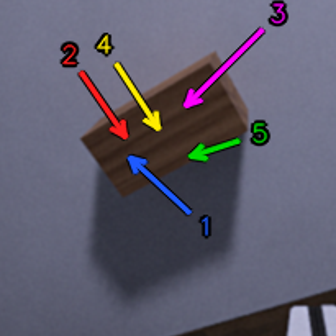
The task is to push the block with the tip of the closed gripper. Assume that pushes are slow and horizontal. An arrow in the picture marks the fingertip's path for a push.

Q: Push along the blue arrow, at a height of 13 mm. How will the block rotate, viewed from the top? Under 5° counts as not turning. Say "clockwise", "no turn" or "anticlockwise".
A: clockwise
